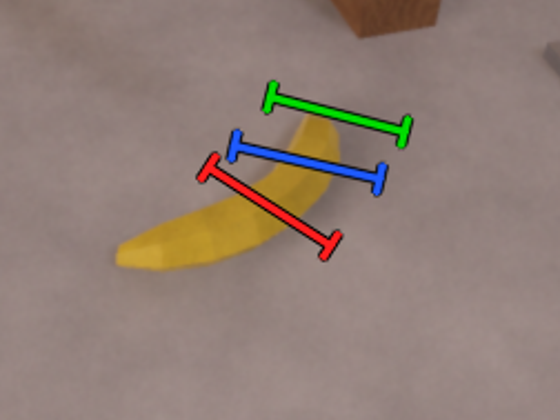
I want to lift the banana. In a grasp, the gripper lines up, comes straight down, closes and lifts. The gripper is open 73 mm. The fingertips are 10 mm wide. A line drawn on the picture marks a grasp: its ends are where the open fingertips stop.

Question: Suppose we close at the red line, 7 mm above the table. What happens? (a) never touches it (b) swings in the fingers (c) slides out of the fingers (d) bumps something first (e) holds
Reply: e
